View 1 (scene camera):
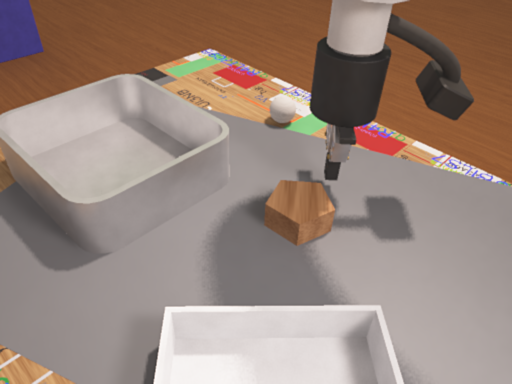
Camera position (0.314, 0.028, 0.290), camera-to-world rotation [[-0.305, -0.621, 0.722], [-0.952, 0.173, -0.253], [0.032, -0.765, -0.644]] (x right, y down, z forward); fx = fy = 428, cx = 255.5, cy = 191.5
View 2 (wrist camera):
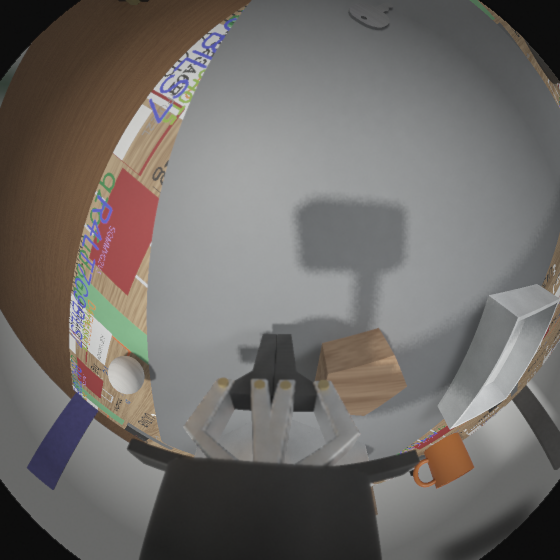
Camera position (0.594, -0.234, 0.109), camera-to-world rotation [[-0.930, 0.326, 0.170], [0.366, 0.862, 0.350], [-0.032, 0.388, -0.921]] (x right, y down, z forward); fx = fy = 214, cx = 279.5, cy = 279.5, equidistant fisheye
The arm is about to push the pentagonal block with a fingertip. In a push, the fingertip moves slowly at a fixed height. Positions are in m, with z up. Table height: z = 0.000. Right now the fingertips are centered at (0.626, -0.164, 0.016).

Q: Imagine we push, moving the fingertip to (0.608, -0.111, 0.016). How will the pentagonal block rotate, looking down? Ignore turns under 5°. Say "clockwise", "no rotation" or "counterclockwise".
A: counterclockwise

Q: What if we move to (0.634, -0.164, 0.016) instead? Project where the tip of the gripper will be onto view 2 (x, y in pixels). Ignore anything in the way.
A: (264, 346)

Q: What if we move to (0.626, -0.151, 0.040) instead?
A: (284, 390)
